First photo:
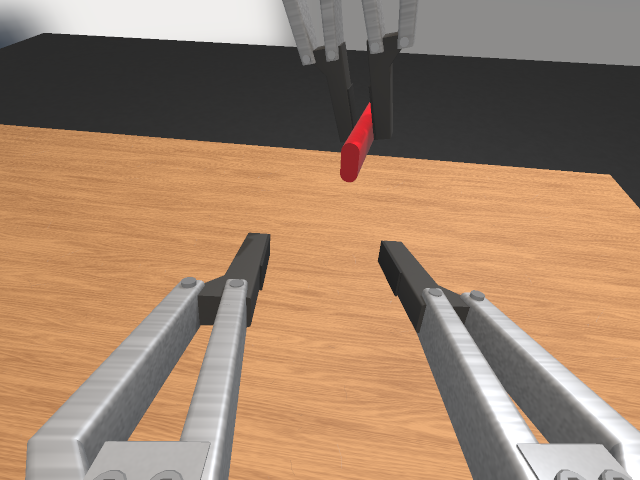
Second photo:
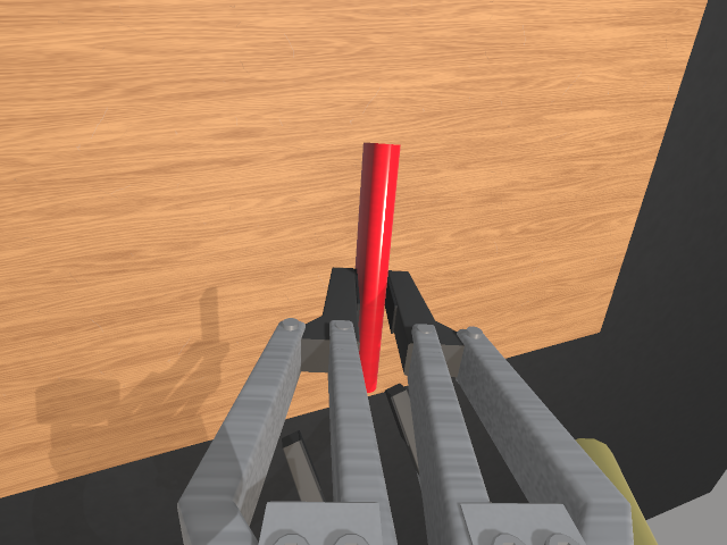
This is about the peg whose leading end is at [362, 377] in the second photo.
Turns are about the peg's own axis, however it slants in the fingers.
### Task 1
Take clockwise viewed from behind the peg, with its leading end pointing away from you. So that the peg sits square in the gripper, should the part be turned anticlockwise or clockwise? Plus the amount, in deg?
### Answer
12° clockwise
